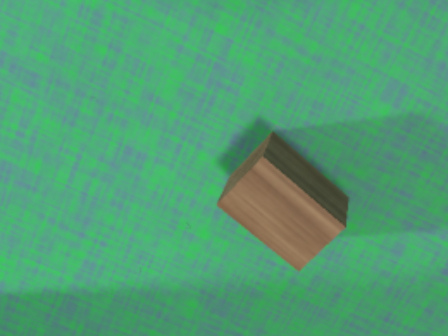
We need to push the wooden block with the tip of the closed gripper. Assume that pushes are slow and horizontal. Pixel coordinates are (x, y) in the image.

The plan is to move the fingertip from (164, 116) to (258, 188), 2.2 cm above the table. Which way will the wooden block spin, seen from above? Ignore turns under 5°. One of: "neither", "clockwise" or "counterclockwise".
neither
